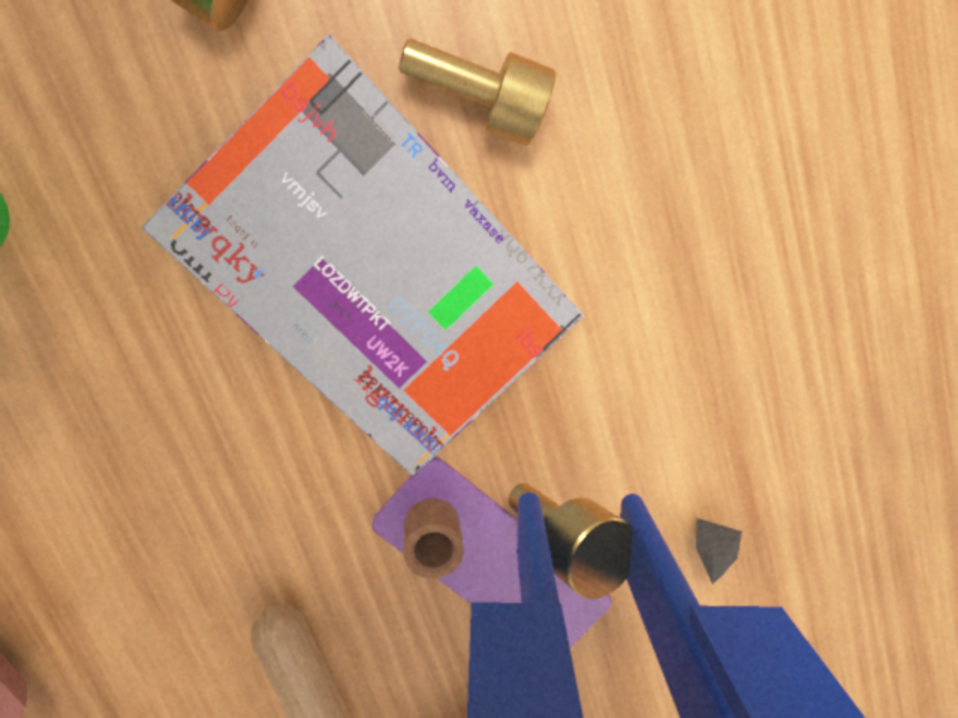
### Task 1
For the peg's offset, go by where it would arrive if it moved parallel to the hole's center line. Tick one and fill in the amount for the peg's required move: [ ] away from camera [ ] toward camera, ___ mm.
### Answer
Away from camera, 12.5 mm
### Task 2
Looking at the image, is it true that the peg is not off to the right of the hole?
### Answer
No
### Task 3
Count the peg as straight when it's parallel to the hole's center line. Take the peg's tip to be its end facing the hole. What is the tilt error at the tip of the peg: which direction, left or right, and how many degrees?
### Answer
Left, 20.5°
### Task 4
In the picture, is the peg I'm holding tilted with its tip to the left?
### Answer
Yes
